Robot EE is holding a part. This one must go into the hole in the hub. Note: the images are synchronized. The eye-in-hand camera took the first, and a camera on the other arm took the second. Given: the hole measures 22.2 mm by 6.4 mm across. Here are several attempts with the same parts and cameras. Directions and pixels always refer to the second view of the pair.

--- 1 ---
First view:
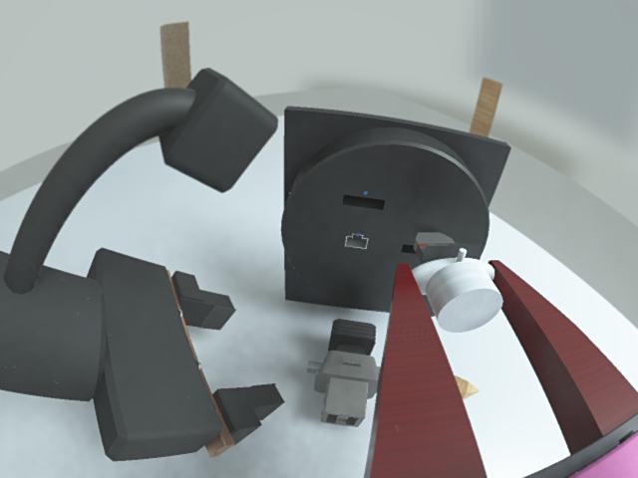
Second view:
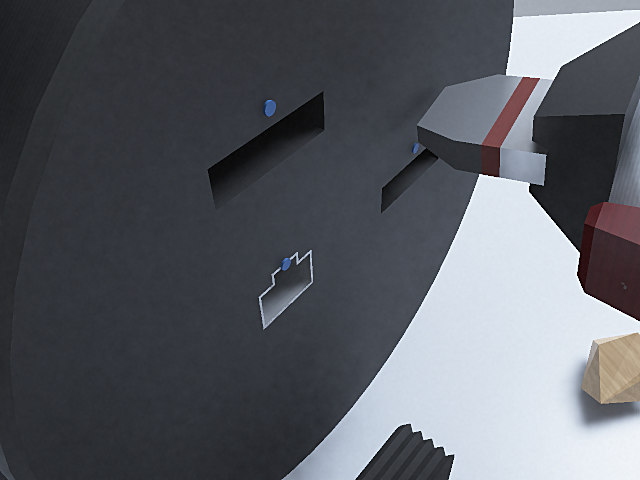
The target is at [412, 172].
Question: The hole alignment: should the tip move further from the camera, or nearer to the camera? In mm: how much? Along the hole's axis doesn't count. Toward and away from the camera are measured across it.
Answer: 7.7 mm further

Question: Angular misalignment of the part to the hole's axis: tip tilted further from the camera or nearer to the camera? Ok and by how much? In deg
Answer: 1° nearer
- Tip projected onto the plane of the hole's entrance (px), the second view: [420, 109]

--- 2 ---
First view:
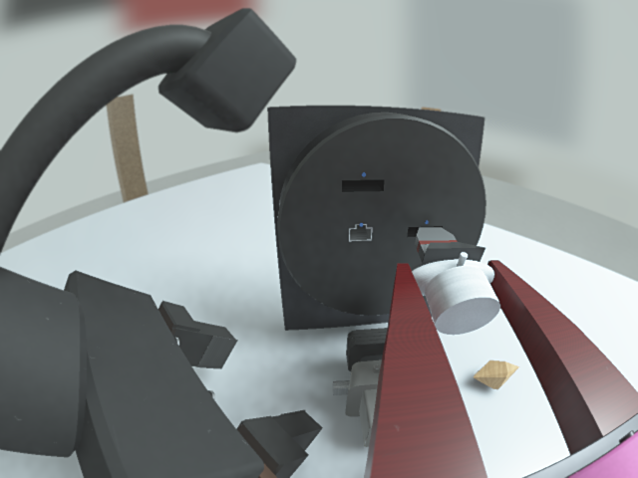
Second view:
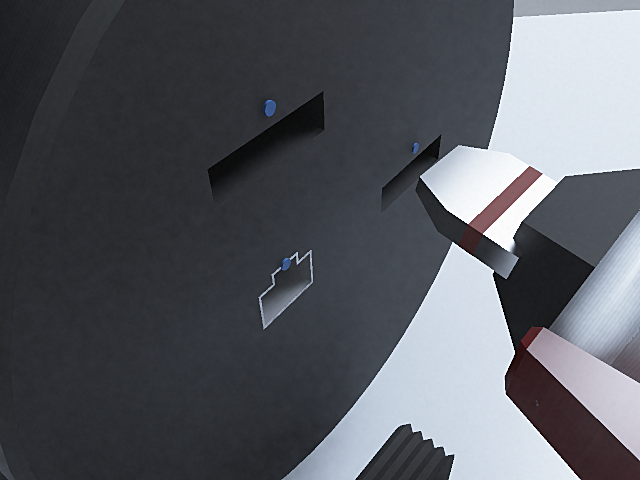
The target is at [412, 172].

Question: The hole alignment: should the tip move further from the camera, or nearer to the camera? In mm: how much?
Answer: 2.3 mm further

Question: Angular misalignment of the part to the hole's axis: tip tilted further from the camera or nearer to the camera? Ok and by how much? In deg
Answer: 4° nearer
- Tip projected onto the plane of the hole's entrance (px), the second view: [413, 157]

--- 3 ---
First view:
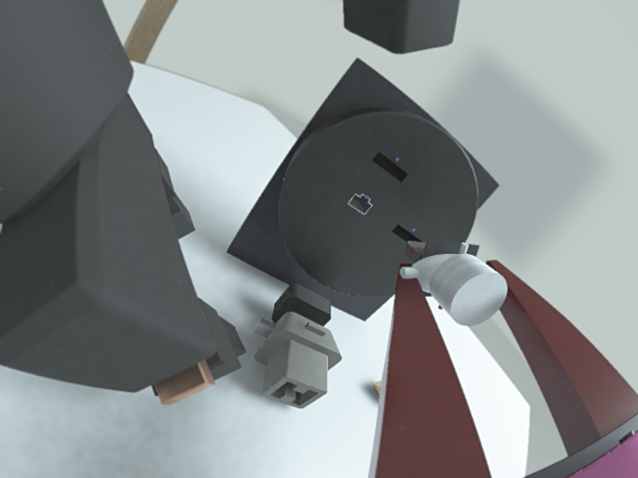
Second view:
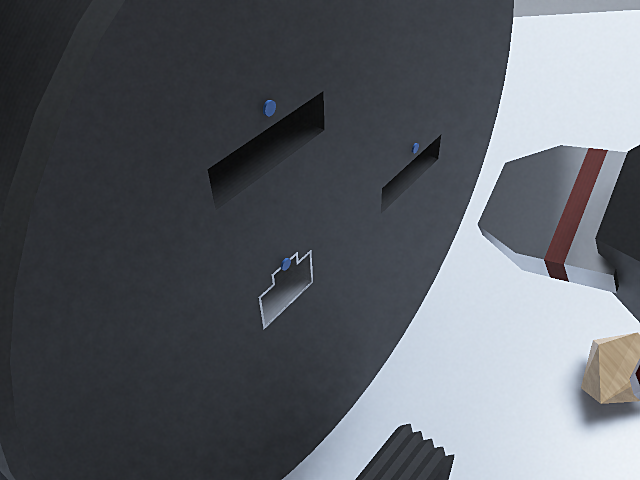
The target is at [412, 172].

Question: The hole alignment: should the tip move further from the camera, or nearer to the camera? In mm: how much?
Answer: 5.8 mm further

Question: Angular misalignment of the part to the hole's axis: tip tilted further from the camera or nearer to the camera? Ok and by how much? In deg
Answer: 8° further
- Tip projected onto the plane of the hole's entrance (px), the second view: [403, 162]

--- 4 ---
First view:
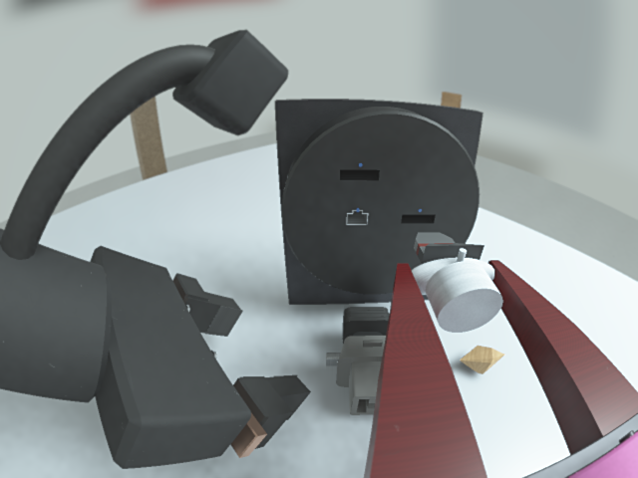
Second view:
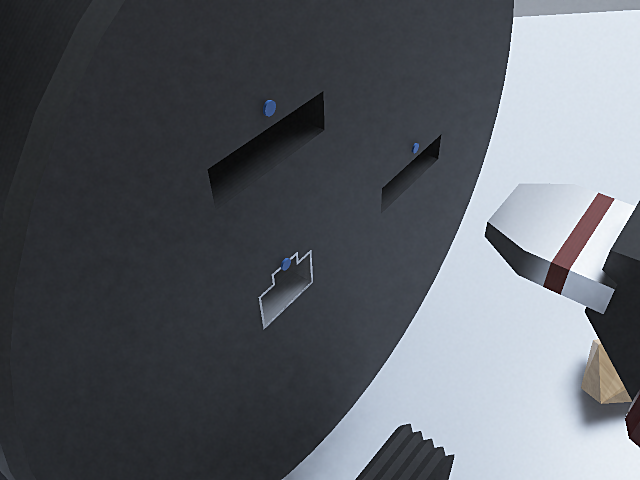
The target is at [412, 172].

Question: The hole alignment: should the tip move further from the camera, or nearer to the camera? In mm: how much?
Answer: 0.0 mm

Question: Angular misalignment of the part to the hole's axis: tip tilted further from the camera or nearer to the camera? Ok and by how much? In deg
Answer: 0°
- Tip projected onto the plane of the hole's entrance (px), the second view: [412, 172]

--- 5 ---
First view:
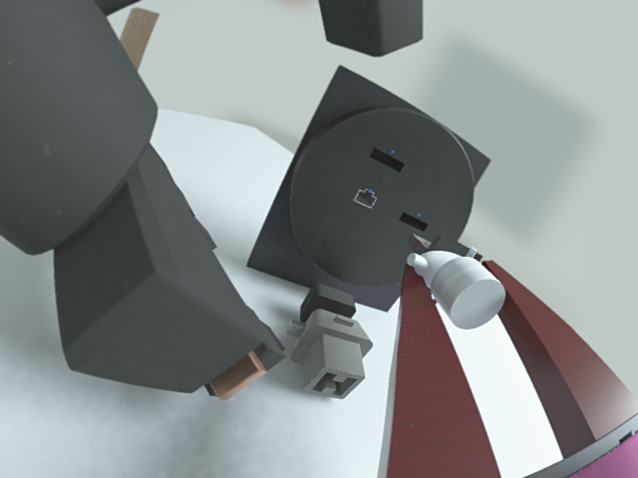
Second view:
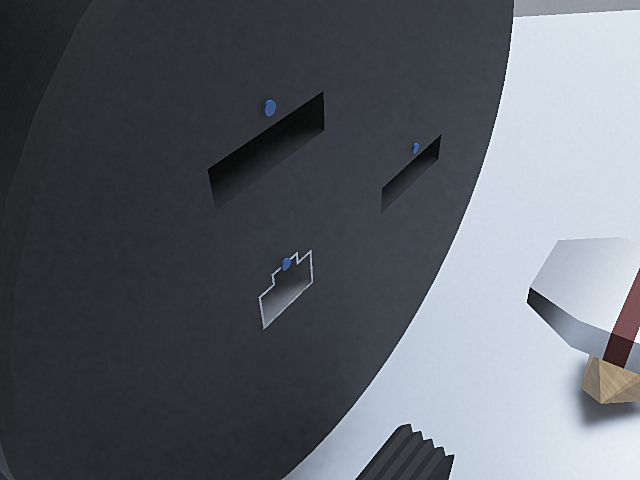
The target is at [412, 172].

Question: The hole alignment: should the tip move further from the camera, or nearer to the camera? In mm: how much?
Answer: 7.7 mm further

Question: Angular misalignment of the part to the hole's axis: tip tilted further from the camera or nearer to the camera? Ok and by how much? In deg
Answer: 1° further
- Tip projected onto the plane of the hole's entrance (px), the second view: [383, 199]
